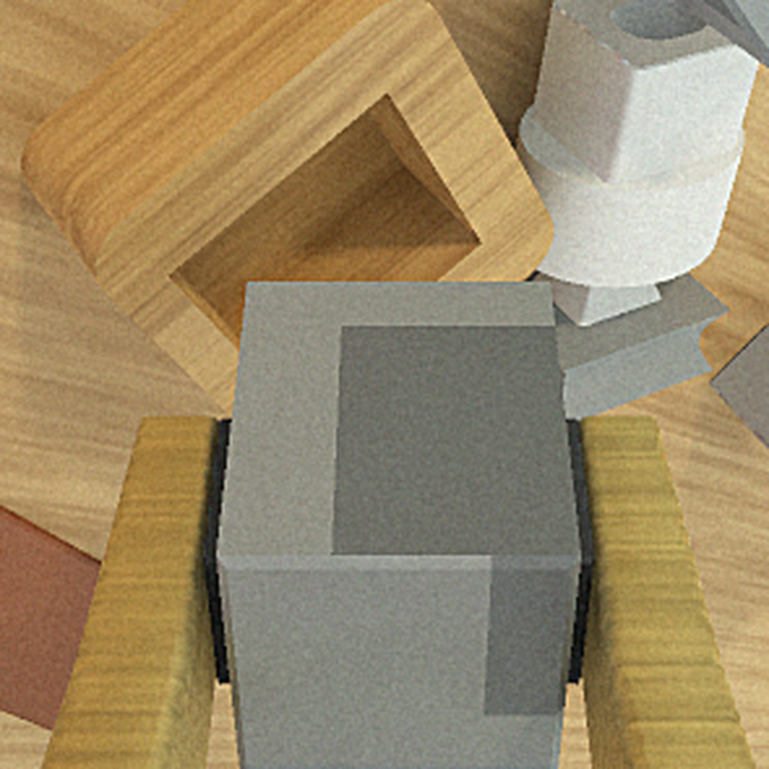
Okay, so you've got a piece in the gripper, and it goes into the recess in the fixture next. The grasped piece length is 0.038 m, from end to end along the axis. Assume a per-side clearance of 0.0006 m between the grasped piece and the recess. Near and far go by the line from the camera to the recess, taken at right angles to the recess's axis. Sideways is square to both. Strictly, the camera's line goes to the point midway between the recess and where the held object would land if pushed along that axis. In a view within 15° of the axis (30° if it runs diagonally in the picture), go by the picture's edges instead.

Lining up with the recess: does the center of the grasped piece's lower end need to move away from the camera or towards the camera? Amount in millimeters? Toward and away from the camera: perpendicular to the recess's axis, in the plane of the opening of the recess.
5.0 mm away
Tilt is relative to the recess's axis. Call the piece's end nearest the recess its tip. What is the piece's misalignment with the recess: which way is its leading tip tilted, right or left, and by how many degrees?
Right, 26 degrees
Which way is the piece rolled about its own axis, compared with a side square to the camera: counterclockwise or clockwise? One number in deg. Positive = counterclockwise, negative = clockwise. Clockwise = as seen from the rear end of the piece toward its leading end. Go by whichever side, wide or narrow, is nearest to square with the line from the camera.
0
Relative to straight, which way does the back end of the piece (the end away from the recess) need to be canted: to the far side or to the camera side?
Far side
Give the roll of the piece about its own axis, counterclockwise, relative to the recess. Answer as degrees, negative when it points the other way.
-27
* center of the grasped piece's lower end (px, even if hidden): (398, 387)
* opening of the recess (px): (335, 258)
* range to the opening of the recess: 19.1 cm
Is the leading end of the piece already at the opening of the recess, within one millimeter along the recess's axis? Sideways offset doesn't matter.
no
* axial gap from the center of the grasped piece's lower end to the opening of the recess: 23.8 mm
